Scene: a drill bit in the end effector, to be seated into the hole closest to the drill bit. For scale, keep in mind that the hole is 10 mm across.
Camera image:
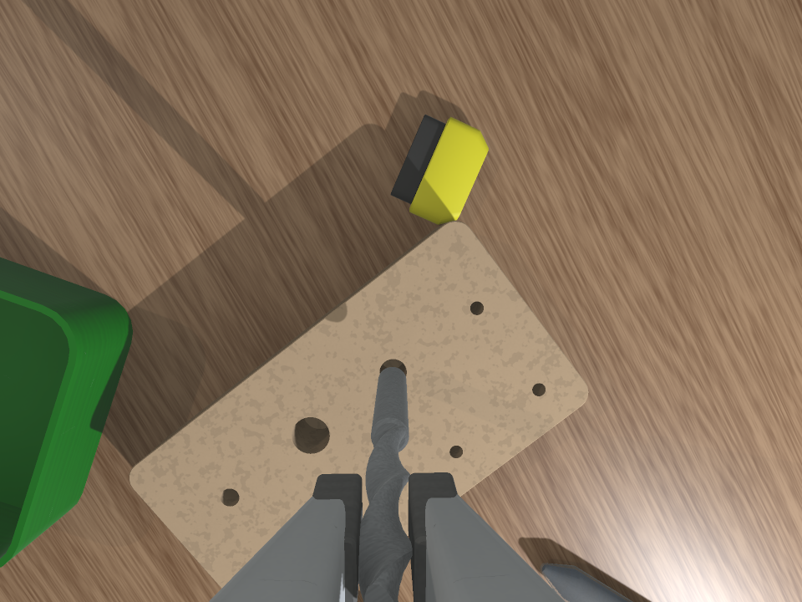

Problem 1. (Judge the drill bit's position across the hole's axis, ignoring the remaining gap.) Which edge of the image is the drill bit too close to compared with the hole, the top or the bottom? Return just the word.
top

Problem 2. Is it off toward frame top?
Yes

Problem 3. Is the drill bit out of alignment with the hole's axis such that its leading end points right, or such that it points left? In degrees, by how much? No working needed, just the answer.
right, 1 degree

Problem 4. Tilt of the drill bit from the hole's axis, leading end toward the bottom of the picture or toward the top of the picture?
up

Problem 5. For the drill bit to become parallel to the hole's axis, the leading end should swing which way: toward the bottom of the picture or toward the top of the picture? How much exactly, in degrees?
down, 3 degrees

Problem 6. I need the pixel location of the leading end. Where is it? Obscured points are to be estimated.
x=392, y=379

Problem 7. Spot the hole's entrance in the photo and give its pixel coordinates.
x=393, y=372

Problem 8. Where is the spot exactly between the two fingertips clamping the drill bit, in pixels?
x=385, y=503

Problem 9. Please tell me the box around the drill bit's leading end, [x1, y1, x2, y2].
[381, 368, 403, 390]

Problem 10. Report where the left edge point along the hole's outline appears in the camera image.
x=379, y=372

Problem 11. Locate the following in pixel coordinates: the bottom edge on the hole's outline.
x=393, y=385

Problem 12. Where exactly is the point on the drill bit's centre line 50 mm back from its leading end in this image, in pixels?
x=389, y=443

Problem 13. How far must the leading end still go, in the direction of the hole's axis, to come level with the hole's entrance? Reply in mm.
Unclear from nearly end-on: roughly 1 to 21 mm. A side view would settle it.

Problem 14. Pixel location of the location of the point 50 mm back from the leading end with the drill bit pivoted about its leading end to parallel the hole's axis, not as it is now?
x=394, y=434

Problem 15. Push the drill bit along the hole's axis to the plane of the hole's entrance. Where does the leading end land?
x=391, y=368
